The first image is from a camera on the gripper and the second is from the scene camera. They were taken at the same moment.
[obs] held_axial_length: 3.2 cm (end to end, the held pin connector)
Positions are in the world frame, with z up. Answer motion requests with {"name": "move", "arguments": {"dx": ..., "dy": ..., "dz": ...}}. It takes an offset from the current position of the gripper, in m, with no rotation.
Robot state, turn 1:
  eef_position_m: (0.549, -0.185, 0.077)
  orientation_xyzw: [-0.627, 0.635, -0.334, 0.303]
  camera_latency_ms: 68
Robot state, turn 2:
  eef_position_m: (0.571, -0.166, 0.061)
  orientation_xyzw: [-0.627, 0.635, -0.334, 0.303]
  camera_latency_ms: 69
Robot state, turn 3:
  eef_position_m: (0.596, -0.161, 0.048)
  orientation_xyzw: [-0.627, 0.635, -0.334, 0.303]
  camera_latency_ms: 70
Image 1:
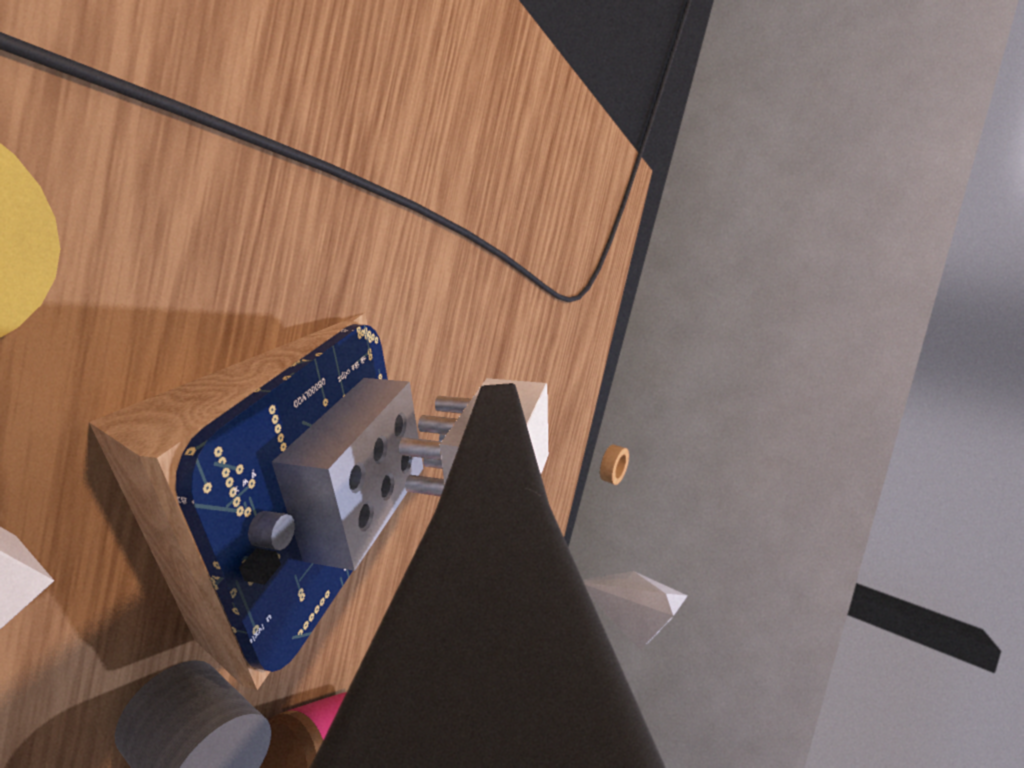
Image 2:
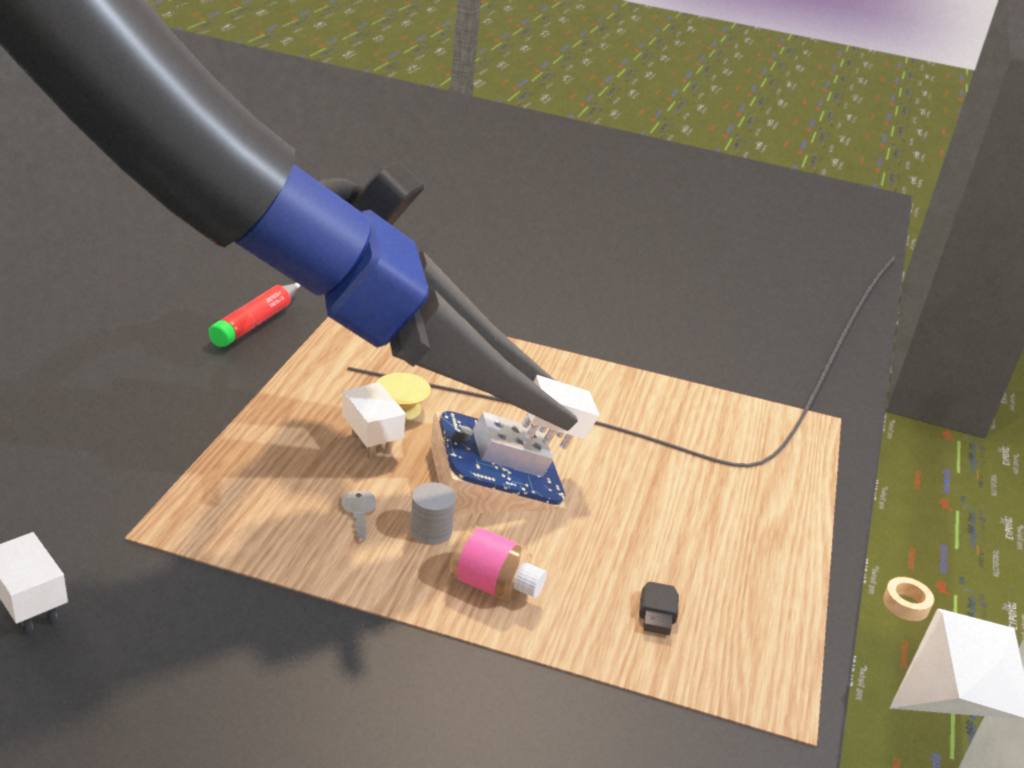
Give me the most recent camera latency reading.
70 ms

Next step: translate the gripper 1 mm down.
{"name": "move", "arguments": {"dx": 0.000, "dy": 0.000, "dz": -0.001}}
